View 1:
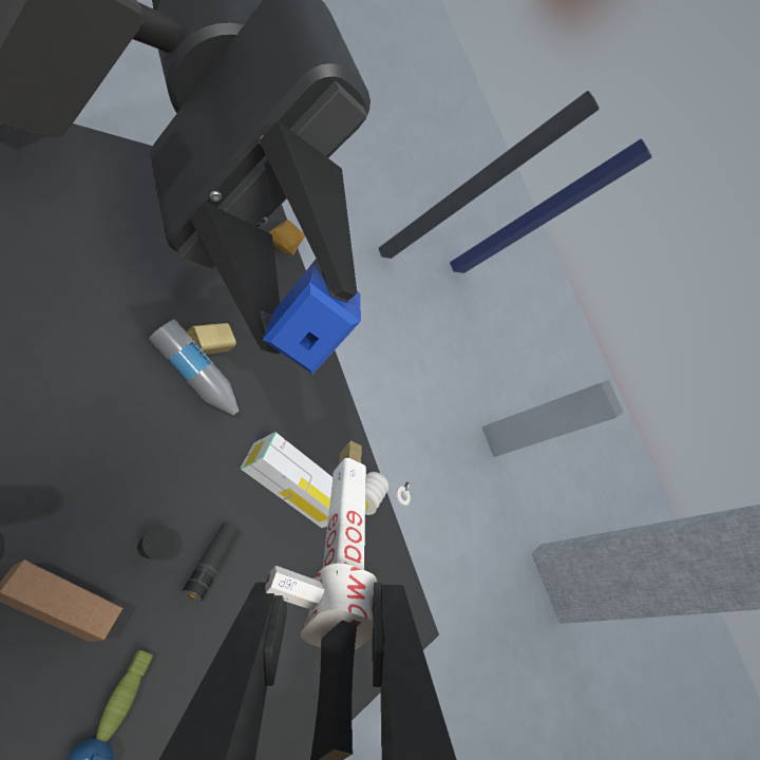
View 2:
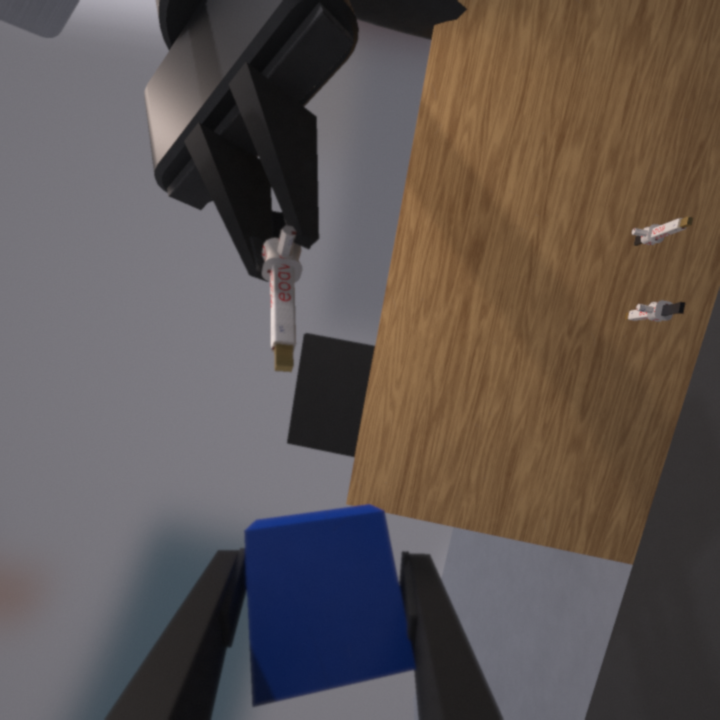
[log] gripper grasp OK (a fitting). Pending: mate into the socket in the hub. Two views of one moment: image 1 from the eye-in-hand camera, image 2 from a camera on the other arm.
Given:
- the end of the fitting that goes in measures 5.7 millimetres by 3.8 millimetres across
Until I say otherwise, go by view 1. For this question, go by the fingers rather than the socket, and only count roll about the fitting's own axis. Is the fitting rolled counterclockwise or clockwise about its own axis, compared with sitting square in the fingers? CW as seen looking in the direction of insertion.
Clockwise
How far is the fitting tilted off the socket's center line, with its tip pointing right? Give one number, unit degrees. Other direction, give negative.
1.2
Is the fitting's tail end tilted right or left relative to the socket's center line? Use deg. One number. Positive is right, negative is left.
-1.2
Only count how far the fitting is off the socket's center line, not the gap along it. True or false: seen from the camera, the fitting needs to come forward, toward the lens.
True
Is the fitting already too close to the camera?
No
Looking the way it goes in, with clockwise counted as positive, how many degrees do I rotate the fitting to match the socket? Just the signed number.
+7.7
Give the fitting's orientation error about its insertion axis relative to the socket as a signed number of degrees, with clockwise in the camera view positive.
-7.7°
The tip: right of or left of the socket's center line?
Right
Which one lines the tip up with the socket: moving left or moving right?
Left
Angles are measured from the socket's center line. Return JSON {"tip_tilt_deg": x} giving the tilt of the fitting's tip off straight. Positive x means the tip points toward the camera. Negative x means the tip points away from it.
{"tip_tilt_deg": 4.4}
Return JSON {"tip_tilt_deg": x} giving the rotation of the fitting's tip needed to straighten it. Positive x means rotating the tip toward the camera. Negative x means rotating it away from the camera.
{"tip_tilt_deg": -4.4}
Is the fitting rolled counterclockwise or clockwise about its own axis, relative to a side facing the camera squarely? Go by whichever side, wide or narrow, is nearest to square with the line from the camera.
Clockwise
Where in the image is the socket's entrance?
(308, 341)
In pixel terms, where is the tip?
(350, 448)
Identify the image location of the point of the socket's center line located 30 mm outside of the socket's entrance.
(300, 382)
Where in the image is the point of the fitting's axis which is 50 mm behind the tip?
(339, 618)
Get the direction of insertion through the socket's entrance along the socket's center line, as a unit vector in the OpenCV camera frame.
[-0.04, -0.51, 0.86]
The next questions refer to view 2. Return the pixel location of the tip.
(284, 368)
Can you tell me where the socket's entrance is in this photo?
(322, 521)
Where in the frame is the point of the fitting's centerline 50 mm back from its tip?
(282, 257)
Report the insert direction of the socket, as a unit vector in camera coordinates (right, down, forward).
[0.17, 0.85, -0.50]
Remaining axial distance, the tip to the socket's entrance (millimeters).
52.7 mm
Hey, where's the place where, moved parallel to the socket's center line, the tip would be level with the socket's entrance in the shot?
(302, 539)
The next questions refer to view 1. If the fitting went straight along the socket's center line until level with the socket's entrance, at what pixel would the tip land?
(352, 361)
